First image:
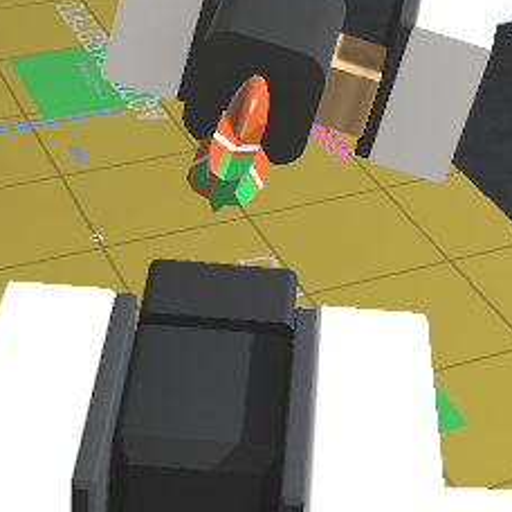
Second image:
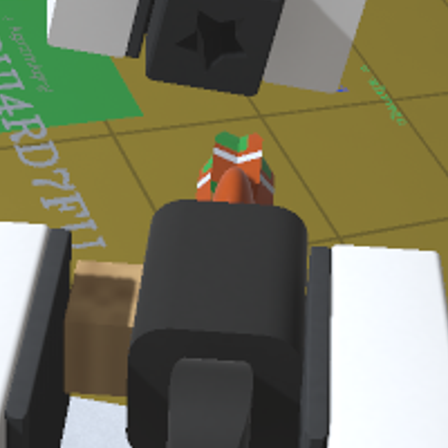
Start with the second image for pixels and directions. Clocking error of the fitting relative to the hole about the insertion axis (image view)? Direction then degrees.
CCW 11 deg
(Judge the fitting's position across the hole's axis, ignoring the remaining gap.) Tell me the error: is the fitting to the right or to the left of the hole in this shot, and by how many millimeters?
To the right, 2 millimeters
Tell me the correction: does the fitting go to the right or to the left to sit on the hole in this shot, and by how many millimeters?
To the left, 2 millimeters
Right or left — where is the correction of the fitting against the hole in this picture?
Left
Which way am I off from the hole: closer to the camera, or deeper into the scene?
Deeper into the scene.
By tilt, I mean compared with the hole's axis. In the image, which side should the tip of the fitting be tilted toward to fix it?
Left
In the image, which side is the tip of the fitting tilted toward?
Right
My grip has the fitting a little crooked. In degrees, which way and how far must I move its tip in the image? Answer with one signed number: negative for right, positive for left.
6°
